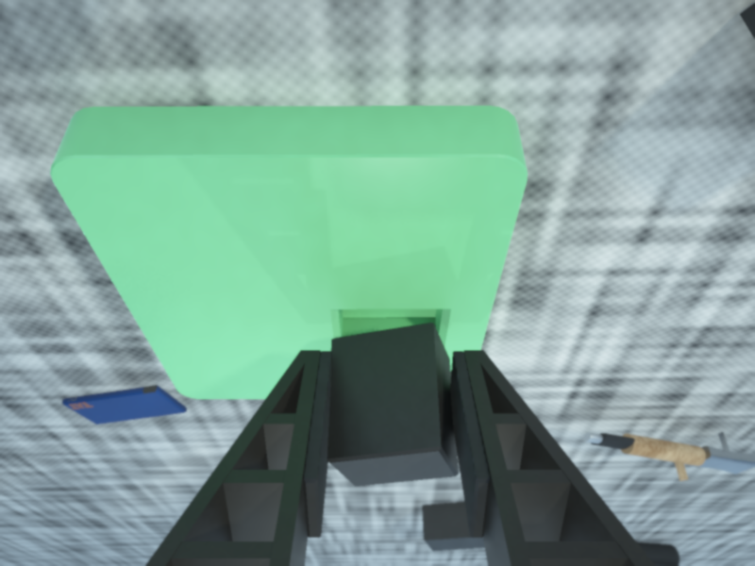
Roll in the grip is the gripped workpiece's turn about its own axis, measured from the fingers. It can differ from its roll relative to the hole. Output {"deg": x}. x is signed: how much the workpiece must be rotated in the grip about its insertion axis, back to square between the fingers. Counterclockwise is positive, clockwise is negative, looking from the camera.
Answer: {"deg": -17}
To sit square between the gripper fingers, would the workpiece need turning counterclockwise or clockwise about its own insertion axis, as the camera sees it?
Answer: Clockwise
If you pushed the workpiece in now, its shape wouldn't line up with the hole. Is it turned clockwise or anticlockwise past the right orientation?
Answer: It's turned anticlockwise past it.
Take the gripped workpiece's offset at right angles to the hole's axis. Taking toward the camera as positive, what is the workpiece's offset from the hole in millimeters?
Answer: 3.1 mm
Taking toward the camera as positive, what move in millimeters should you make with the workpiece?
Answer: -3.1 mm
